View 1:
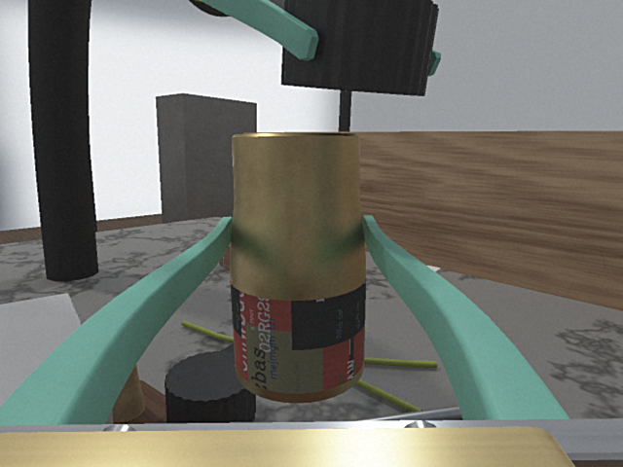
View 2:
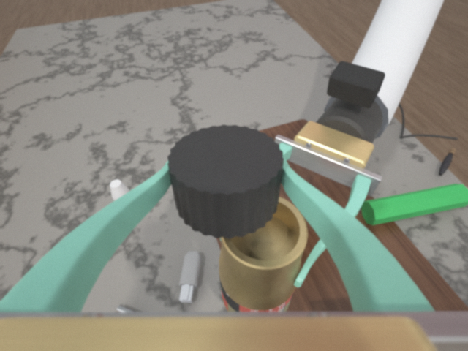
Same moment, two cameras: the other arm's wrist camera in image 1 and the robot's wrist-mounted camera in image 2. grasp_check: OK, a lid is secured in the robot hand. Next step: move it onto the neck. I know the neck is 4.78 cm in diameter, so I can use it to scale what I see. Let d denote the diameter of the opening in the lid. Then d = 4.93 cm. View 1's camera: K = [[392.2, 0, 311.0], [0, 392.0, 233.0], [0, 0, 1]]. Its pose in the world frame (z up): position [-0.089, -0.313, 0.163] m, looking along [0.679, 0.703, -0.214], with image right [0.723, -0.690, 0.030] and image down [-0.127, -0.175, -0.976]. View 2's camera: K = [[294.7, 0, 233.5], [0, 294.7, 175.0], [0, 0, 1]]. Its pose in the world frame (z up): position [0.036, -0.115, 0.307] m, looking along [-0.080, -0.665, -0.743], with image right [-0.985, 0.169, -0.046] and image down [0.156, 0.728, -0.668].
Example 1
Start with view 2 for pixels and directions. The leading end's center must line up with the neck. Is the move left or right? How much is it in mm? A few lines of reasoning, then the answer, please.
Leading end at [227, 197], neck at [263, 226]
Gap along the axis ≈ 15.9 mm
Pushed straight on, it lands at [227, 214]
Its miss has a component of 36.3 px left
Scale that way ≈ 1.8 px/mm
Offset = 36.3 / 1.8 = 20.2 mm
=> right, 20.2 mm
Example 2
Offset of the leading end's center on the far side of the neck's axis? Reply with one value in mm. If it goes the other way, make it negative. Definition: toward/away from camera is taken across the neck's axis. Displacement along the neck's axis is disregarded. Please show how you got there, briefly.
View 2: leading end at [227, 197], neck at [263, 226]
View 1: leading end at [351, 90], neck at [296, 134]
Let g be the gap along the axis, d the offset away from view 2's camera, and s the offset to the right in view 2
s ≈ -20.2 mm
In view 2 it looks 12.3 mm out along the axis: 0.52 g + 0.85 d + 0.1 s = 12.3
In view 1 it looks 15.9 mm out along the axis: 1.0 g + 0.02 d + 0.01 s = 15.9
Solving: g = 16.0 mm, d = 7.1 mm
=> 7.1
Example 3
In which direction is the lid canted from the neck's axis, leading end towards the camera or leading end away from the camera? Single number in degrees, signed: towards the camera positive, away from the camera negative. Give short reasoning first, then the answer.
If it were straight, the lid would be seen about 37° from end-on
It's seen about 46° from end-on
Its tail end leans 46 - 37 = 9° away from the camera, so its leading end points towards the camera
=> 9
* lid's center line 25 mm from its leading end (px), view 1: [359, 15]
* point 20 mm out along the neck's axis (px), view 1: [295, 77]
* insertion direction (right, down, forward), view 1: [0.01, 0.98, 0.22]
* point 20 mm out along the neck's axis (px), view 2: [266, 205]
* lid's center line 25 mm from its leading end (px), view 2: [225, 159]
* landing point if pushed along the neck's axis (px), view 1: [351, 134]
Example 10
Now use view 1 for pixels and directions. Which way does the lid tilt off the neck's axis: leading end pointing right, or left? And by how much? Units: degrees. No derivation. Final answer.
left, 5°
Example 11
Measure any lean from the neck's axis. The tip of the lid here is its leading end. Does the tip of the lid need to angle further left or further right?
Further right
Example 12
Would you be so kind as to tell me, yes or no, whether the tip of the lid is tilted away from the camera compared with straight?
Yes
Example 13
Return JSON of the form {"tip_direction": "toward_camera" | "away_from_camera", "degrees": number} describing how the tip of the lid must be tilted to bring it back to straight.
{"tip_direction": "toward_camera", "degrees": 7}
